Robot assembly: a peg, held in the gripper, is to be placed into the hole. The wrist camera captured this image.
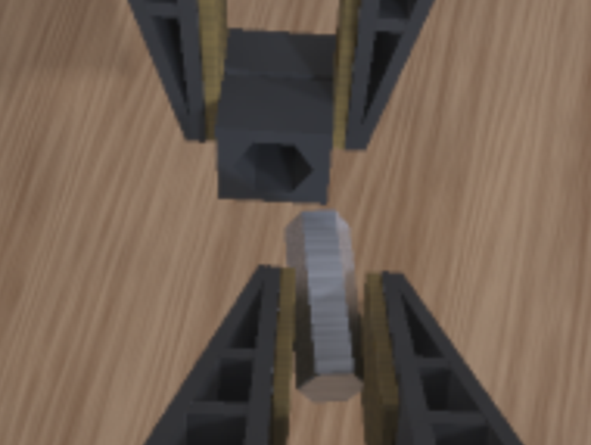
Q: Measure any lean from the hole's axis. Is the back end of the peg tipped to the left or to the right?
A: right
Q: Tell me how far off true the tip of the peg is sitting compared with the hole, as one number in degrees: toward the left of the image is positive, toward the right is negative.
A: 6°
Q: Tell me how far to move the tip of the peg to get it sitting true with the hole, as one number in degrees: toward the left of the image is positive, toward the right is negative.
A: -6°
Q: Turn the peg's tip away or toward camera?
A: away
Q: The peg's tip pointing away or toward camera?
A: toward
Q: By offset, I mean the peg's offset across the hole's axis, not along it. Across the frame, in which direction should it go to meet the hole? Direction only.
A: left
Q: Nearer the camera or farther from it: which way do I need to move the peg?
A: Nearer the camera.
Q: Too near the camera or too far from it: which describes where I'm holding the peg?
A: Too far from it.
